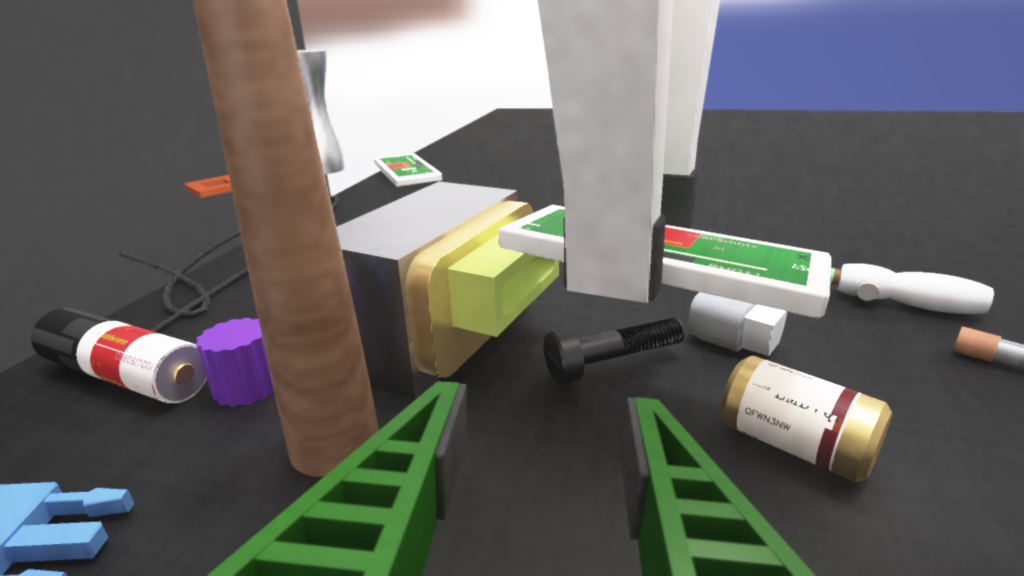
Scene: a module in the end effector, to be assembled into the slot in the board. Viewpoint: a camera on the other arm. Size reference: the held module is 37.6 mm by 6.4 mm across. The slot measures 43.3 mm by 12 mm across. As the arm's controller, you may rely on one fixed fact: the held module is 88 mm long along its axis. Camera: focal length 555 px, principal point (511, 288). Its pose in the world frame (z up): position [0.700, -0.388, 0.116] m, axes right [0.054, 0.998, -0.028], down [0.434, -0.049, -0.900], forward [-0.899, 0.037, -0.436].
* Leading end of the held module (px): (525, 224)
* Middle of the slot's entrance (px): (530, 276)
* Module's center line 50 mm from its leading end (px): (678, 254)
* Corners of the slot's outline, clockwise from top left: (501, 285), (554, 239), (554, 269), (502, 318)

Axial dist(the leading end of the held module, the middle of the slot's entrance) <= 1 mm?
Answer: Yes
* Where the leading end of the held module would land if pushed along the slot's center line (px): (523, 224)
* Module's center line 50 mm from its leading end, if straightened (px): (681, 246)

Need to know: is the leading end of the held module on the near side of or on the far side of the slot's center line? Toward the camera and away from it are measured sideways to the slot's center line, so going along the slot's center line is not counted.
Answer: Near side

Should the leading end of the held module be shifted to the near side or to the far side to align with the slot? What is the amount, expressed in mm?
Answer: Far side, 13.3 mm

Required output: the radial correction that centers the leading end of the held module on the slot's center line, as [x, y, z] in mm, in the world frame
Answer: [-4.4, 2.6, -21.0]

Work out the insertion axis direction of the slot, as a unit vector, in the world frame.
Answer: [-0.50, -0.87, 0.00]

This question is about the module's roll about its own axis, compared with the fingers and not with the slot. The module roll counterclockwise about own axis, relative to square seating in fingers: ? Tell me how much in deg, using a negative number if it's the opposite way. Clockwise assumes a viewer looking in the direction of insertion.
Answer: -5

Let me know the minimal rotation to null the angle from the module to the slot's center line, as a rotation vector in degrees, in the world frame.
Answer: [2, -1, 2]

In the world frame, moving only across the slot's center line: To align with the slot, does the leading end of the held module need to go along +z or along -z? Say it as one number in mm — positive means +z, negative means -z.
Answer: -21.0

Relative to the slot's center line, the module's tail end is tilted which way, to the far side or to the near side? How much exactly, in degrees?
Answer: Near side, 1 degree

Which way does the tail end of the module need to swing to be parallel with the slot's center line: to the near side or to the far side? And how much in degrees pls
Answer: Far side, 1 degree

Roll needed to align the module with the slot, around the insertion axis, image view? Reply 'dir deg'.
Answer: ccw 5

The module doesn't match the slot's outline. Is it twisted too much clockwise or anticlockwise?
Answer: clockwise

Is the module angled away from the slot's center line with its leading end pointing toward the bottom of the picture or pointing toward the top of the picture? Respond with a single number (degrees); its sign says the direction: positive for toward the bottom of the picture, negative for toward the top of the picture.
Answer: -3

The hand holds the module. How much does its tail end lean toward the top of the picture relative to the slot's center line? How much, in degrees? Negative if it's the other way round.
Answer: -3
